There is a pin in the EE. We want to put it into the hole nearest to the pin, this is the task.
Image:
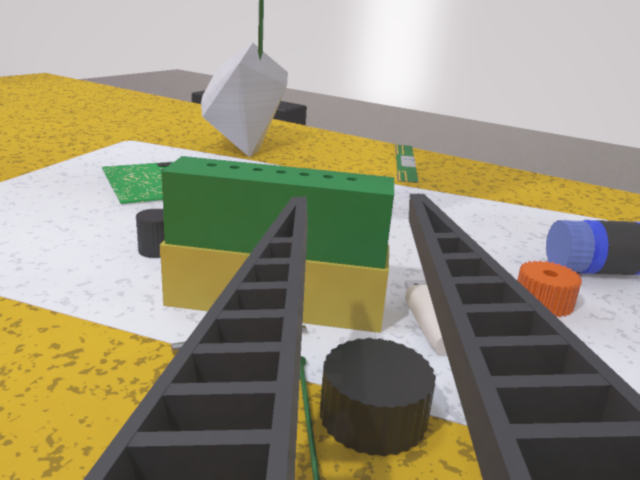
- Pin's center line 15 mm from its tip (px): (261, 16)
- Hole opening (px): (257, 169)
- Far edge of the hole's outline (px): (257, 168)
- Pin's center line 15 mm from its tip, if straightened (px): (261, 16)
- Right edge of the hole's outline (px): (263, 169)
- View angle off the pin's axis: 83 degrees
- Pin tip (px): (260, 60)

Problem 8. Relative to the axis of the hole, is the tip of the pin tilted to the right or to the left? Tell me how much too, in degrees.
0 degrees
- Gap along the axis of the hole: 41.1 mm

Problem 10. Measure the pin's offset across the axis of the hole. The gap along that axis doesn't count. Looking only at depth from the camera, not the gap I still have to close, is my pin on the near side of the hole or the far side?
It's on the far side.

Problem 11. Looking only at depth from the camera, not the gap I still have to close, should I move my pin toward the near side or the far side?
Toward the near side.
